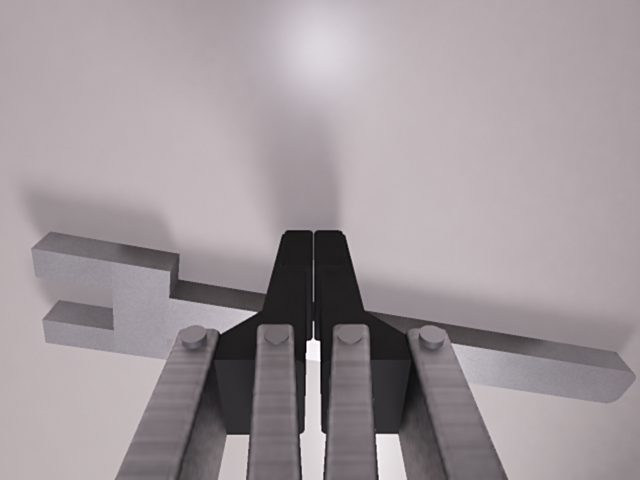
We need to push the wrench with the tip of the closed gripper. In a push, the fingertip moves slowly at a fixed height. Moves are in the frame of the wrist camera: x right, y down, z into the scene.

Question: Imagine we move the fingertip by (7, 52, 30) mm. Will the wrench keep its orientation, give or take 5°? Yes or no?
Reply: No
